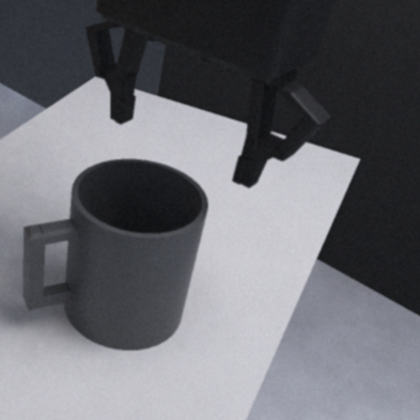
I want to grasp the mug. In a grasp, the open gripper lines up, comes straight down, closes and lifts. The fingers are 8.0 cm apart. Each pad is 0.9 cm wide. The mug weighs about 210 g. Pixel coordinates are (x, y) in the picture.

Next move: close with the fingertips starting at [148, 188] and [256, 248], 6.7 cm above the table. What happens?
A finger hits the mug on the way in.
